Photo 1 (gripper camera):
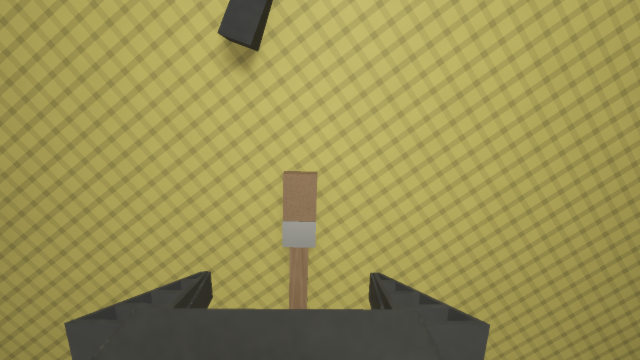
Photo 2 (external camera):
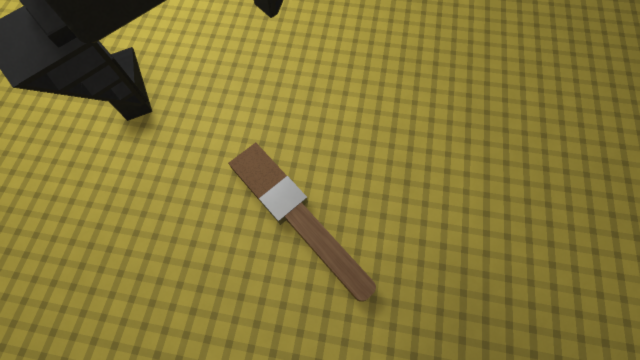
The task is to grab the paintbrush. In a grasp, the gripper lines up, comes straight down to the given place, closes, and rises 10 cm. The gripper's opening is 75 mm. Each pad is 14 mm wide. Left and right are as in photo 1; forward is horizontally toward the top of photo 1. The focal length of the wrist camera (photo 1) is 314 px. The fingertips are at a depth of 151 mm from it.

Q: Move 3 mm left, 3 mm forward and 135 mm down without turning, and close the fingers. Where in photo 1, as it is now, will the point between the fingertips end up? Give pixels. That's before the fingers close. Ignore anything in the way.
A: (298, 194)

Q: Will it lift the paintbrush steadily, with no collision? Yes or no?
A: No
